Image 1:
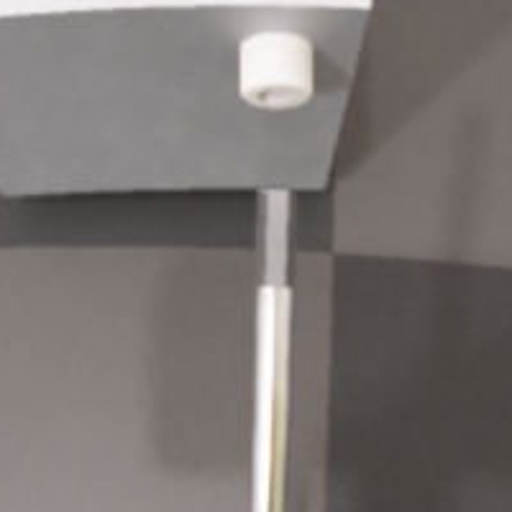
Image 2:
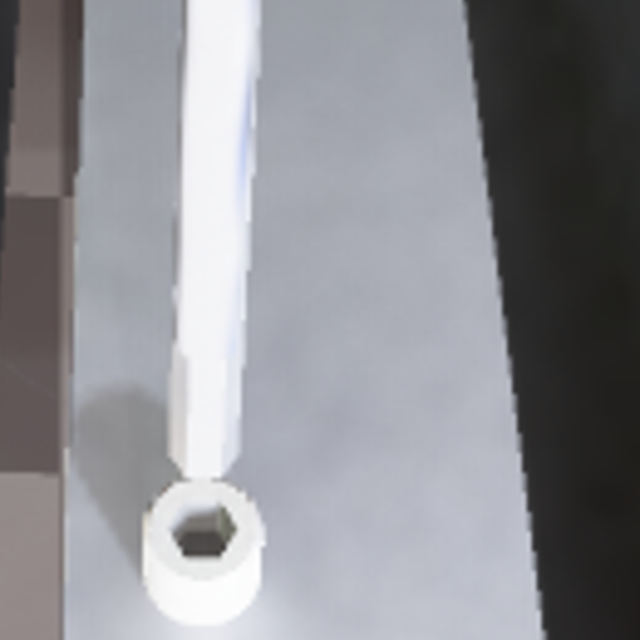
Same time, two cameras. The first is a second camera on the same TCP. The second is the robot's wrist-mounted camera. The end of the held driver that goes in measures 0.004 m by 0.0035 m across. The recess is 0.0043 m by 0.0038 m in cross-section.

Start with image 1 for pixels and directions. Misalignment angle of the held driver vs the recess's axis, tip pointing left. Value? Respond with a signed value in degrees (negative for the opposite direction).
-2
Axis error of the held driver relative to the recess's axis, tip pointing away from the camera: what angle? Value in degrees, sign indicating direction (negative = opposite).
-15
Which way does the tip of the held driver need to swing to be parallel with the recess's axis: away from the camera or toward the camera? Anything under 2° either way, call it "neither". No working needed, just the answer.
Away
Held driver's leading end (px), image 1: [277, 190]
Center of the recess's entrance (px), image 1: [276, 96]
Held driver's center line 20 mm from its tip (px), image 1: [271, 382]
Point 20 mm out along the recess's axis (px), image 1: [277, 277]
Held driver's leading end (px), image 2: [203, 456]
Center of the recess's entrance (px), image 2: [202, 528]
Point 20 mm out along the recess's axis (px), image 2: [204, 374]
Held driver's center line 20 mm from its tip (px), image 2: [213, 204]
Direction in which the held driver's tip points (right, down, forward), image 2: [-0.02, 0.83, 0.55]
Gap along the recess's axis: 11 mm
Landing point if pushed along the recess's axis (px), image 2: [202, 536]
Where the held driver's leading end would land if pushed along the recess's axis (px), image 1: [276, 94]
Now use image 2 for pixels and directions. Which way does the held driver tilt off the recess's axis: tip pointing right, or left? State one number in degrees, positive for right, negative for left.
-1
